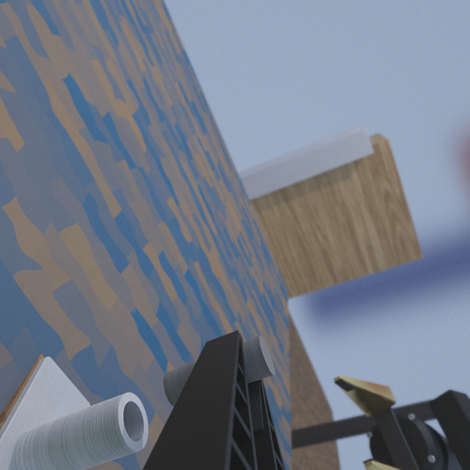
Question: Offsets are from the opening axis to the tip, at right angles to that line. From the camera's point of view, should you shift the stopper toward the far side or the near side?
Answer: The near side
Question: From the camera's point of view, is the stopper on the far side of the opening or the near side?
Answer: The far side
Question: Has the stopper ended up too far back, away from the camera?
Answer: Yes
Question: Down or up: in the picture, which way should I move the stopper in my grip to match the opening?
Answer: down
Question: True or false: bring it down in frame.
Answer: True
